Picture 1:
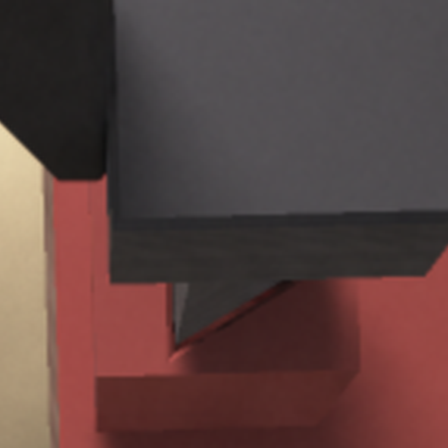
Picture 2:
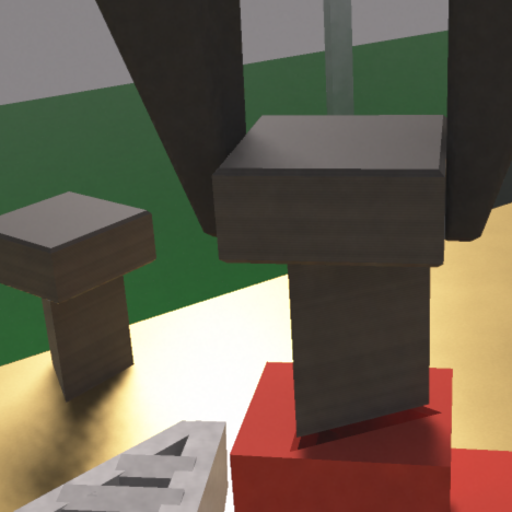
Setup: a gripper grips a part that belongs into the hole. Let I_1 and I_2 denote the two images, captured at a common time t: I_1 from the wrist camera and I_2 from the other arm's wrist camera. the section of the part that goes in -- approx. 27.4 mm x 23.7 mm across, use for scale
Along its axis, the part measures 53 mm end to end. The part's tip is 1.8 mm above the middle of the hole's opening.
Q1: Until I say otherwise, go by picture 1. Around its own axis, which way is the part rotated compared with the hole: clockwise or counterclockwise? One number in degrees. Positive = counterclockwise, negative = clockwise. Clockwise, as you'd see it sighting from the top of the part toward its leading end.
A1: 0
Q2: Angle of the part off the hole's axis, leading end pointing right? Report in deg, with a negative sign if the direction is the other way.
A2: 0
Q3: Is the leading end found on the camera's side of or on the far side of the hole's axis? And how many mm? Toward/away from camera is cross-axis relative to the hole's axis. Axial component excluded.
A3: 0.0 mm
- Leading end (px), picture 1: [225, 253]
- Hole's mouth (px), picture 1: [225, 258]
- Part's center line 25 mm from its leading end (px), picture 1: [248, 173]
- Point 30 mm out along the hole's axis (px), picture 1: [253, 161]
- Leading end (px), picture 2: [347, 400]
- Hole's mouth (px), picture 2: [348, 408]
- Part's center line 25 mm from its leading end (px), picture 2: [344, 283]
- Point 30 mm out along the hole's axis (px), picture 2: [344, 267]
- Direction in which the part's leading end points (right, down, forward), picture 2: [0.04, 0.93, 0.37]
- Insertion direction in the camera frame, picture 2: [0.04, 0.93, 0.37]
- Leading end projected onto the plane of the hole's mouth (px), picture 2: [348, 408]
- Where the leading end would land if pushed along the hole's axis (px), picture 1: [224, 258]
